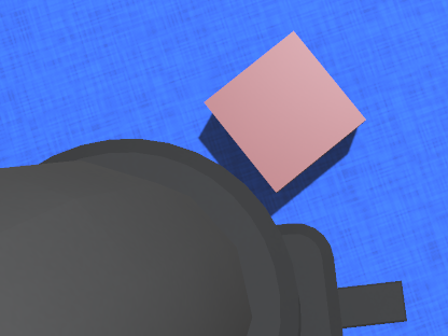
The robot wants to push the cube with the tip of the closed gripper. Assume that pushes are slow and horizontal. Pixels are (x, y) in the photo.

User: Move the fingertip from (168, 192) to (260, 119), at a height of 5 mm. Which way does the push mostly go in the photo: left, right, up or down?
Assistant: right

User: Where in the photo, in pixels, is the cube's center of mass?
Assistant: (285, 115)

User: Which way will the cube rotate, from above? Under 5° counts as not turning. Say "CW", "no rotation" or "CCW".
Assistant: CW
